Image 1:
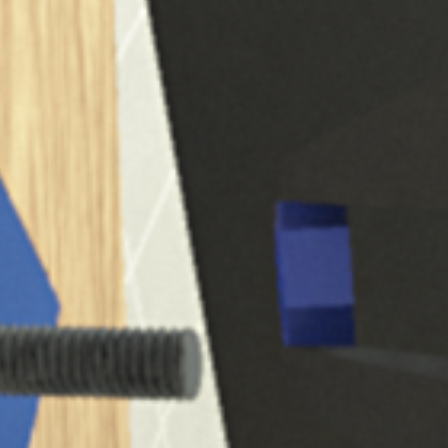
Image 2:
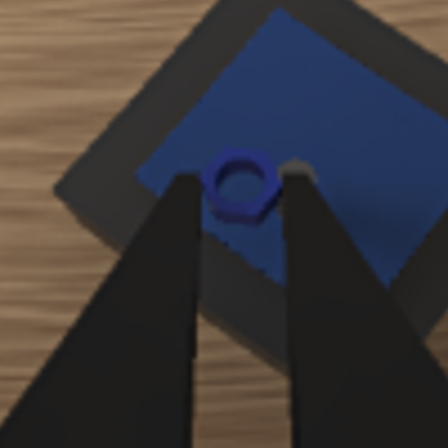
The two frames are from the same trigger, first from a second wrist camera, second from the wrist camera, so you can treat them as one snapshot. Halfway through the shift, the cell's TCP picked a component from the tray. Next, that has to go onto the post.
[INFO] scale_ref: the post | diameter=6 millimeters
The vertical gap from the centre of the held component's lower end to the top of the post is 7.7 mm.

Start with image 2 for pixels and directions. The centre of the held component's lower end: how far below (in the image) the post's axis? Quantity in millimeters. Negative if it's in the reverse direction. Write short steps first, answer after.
Leading end at (243, 193), post at (295, 178)
Gap along the axis ≈ 7.7 mm
Pushed straight on, it lands at (244, 202)
Its miss has a component of 23.6 px toward the bottom of the picture
Scale that way ≈ 6.65 px/mm
Offset = 23.6 / 6.65 = 3.5 mm
Answer: 3.5
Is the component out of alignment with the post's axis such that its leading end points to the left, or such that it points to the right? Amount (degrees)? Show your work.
Leading end at (243, 193)
10 mm back along its center line: (238, 167)
If it were straight, that would be at (241, 180)
The difference has a component of 3.5 px to the left
At about 7.82 px/mm, that's 3.5 / 7.82 = 0.4 mm
Its tail end leans asin(0.4 / 10) = 2° that way, so its leading end points to the right
Answer: Right, 2°
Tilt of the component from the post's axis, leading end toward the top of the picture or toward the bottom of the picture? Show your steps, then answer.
Leading end at (243, 193)
10 mm back along its center line: (238, 167)
If it were straight, that would be at (241, 180)
The difference has a component of 13.6 px toward the top of the picture
At about 7.26 px/mm, that's 13.6 / 7.26 = 1.9 mm
Its tail end leans asin(1.9 / 10) = 11° that way, so its leading end points toward the bottom of the picture
Answer: Down
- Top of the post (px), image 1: (193, 364)
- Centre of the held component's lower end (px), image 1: (280, 275)
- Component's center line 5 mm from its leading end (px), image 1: (349, 271)
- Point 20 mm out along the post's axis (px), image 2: (298, 150)
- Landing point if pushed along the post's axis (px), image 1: (179, 274)
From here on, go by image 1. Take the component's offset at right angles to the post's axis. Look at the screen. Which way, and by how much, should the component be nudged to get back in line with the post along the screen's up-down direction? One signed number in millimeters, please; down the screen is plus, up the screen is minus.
+6.9 mm
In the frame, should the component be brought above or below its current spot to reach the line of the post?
Below
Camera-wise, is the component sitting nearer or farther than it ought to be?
nearer
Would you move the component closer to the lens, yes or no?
No
